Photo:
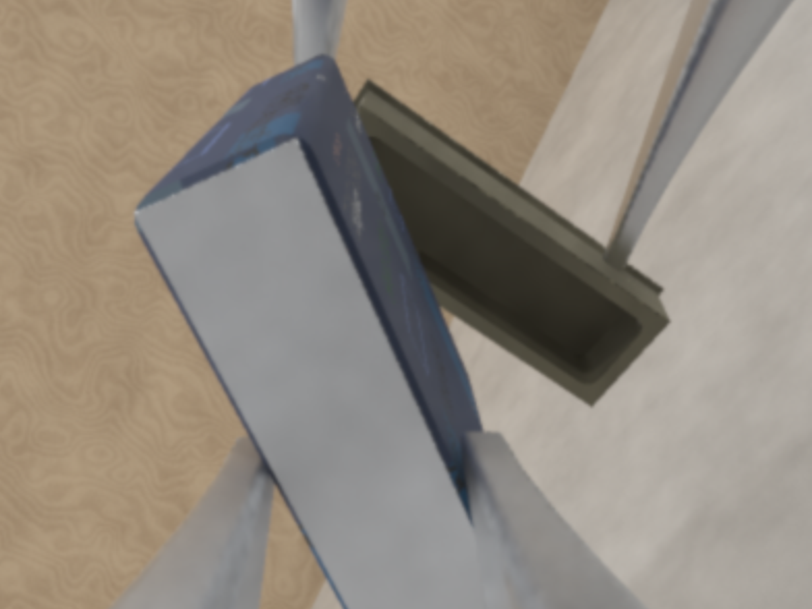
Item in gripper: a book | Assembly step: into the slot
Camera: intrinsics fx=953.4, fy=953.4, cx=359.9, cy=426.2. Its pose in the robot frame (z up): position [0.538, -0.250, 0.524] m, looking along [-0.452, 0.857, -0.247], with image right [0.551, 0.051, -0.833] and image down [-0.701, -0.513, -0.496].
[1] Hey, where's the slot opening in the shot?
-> (484, 267)
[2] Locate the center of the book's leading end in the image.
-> (364, 247)
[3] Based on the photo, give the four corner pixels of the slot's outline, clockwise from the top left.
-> (366, 130), (647, 325), (590, 389), (316, 206)
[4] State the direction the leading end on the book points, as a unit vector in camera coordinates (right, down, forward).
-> [0.00, -0.43, 0.90]
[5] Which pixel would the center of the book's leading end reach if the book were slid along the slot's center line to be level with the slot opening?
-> (369, 227)
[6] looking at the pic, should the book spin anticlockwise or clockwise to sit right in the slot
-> anticlockwise
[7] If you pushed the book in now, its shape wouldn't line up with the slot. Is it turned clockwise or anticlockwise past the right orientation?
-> It's turned clockwise past it.
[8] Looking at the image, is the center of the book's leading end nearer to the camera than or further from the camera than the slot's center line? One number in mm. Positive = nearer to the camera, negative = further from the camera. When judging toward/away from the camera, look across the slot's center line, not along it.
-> 7.6
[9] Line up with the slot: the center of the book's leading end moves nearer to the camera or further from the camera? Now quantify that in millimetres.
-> further, 7.6 mm
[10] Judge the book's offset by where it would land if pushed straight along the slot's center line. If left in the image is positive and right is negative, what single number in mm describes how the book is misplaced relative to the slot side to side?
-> +28.1 mm
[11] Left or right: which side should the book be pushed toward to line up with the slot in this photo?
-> right
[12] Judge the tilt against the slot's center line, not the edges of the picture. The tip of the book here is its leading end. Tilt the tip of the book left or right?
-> Right
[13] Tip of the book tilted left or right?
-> Left
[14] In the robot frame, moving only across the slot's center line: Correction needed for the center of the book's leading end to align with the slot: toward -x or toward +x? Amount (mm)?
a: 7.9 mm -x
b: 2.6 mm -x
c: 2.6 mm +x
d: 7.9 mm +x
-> d
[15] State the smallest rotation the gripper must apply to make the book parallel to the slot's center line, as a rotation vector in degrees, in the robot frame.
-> [-2, 0, -6]
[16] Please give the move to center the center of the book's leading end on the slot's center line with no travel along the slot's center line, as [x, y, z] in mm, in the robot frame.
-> [7.9, -1.3, -27.9]
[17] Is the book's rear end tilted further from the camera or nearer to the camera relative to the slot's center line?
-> nearer
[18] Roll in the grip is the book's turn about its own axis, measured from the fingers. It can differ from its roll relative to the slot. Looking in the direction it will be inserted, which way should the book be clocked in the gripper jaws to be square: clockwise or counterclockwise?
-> Clockwise
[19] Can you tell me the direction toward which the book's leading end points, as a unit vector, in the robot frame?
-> [-0.11, 0.99, -0.01]
